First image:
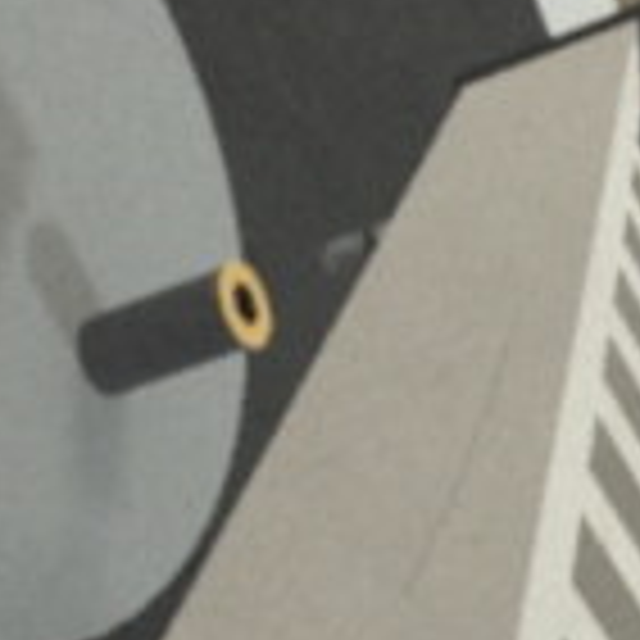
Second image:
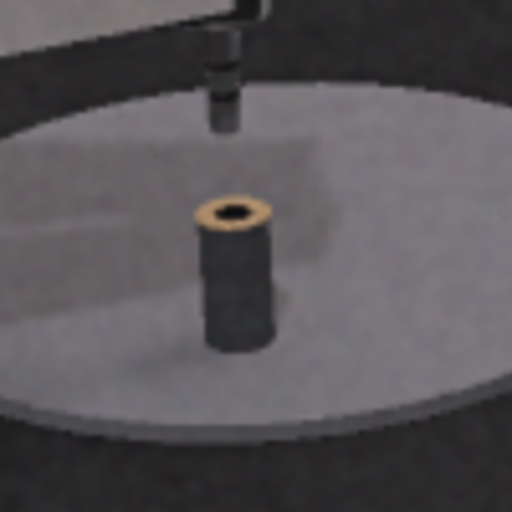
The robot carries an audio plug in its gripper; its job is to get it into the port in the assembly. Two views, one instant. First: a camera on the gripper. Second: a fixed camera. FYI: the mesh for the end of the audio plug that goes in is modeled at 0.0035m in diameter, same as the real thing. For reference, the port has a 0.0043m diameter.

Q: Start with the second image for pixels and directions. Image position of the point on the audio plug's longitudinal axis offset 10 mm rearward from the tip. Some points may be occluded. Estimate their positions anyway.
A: (220, 46)
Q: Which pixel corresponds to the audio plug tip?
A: (225, 131)
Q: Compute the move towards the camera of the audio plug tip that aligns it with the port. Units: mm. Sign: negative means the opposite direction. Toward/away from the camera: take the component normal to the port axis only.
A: 0.9
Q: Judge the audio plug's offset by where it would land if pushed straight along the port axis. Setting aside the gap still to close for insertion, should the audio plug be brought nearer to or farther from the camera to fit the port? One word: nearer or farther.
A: nearer
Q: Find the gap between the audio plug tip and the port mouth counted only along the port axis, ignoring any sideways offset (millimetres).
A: 9.3 mm
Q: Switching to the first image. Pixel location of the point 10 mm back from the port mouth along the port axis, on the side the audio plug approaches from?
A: (342, 267)
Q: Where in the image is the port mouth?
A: (244, 303)
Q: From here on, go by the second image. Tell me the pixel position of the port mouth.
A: (233, 213)
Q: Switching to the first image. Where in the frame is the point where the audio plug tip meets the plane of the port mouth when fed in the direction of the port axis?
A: (239, 298)
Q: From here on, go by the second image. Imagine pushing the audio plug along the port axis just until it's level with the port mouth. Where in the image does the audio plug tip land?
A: (230, 210)
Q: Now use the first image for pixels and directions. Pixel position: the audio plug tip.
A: (331, 263)
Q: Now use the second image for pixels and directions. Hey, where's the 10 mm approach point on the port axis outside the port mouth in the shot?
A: (228, 129)
